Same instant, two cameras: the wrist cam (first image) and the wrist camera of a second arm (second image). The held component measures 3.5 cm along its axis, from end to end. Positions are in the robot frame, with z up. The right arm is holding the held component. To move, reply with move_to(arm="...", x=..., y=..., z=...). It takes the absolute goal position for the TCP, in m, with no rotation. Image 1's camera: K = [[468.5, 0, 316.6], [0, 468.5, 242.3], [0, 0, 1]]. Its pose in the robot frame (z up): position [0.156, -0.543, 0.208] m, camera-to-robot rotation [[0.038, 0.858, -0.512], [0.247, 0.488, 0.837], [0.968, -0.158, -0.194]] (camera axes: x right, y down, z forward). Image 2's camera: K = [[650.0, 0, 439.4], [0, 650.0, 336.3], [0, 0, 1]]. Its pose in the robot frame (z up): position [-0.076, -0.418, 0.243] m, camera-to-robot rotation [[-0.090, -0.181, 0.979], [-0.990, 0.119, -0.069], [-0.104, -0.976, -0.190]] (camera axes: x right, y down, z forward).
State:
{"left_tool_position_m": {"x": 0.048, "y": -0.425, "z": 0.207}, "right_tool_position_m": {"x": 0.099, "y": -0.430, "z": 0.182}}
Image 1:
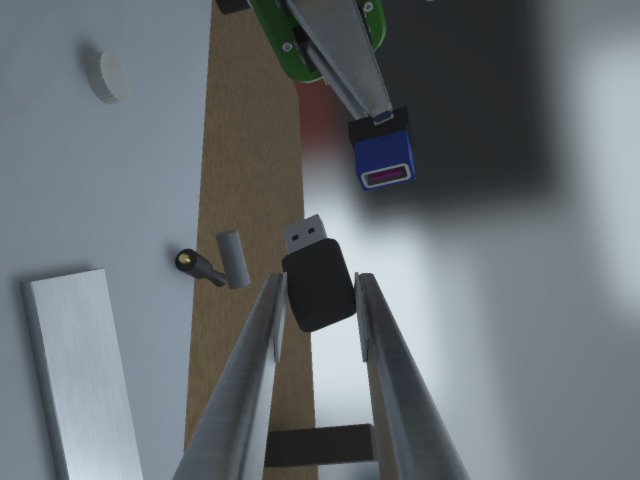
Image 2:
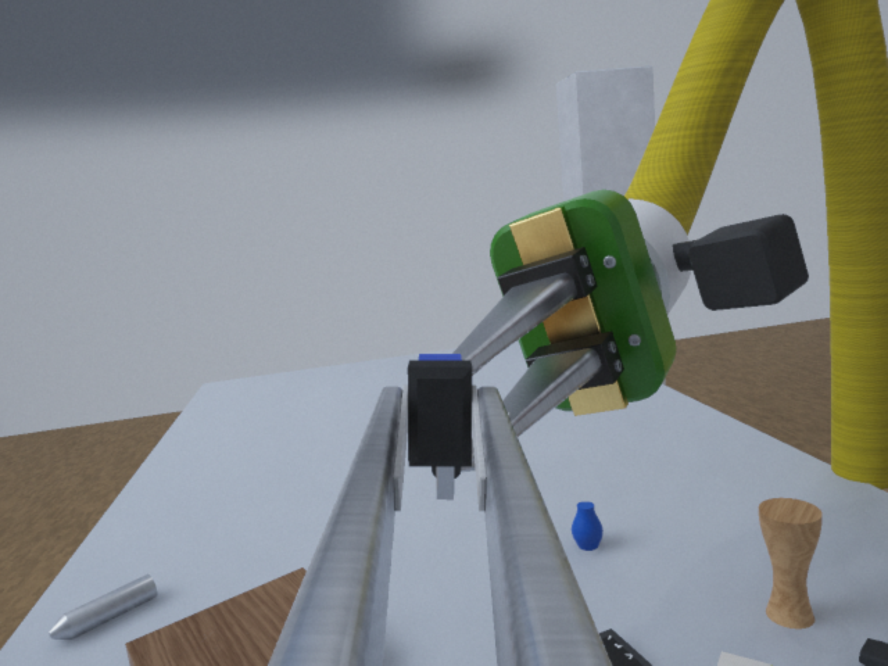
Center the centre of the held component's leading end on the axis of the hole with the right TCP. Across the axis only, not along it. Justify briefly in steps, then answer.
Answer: Now at {"x": 0.099, "y": -0.430, "z": 0.182}
Move by {"x": 0.001, "y": -0.001, "z": 0.027}
x: 0.099 + 0.001 = 0.100
y: -0.430 - 0.001 = -0.431
z: 0.182 + 0.027 = 0.209
Answer: move_to(arm="right", x=0.100, y=-0.431, z=0.209)
